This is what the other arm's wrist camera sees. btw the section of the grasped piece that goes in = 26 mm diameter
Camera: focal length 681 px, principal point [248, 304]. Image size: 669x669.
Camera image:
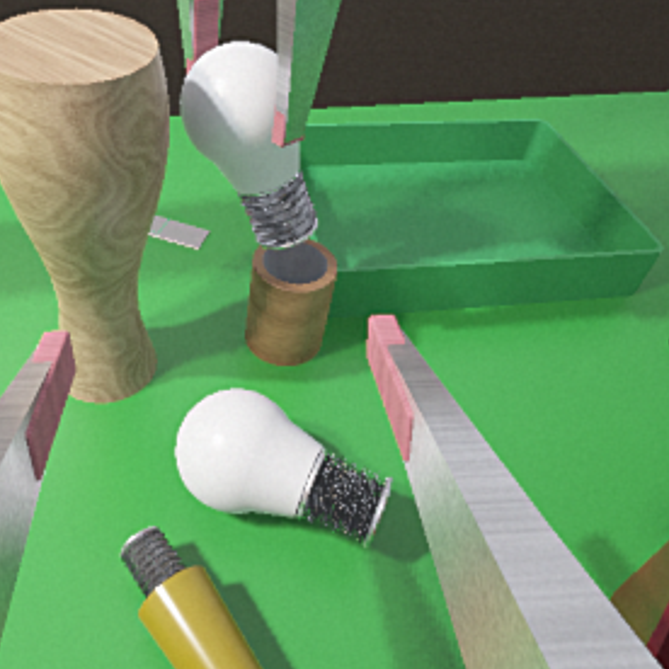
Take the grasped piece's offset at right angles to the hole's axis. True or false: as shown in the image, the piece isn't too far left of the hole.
False
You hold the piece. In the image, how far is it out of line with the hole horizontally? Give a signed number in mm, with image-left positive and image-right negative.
+5 mm
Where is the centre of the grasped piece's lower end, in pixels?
[288, 232]
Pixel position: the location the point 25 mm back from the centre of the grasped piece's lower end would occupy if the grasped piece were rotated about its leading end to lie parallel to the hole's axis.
[296, 179]
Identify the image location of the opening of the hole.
[295, 262]
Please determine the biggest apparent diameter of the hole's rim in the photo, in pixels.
66 px
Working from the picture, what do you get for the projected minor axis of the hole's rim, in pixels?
42 px
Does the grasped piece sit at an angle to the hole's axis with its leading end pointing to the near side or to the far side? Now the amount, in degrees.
Near side, 5.3 degrees
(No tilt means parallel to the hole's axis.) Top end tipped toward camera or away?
away
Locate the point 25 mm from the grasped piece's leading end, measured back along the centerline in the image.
[267, 177]
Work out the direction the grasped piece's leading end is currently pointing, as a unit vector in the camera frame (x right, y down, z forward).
[0.34, 0.76, 0.55]
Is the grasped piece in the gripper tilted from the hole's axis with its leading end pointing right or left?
Right
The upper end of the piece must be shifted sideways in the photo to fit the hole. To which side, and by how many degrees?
Right, 25.3°
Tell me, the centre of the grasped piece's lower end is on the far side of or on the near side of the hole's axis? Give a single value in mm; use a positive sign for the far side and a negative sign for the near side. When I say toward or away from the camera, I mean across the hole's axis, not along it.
-1
